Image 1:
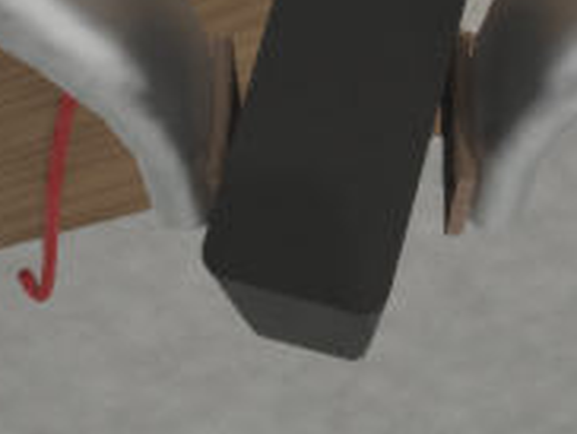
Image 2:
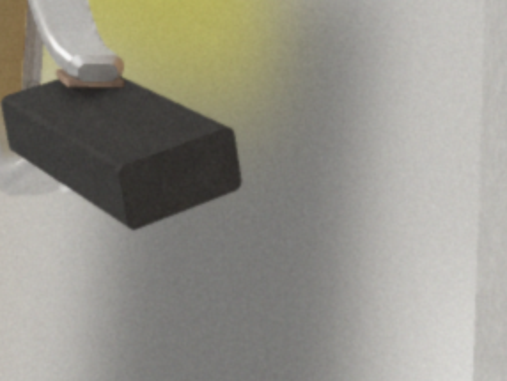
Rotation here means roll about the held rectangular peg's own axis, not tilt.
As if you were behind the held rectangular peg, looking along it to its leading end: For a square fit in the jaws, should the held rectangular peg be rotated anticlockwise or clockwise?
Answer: anticlockwise
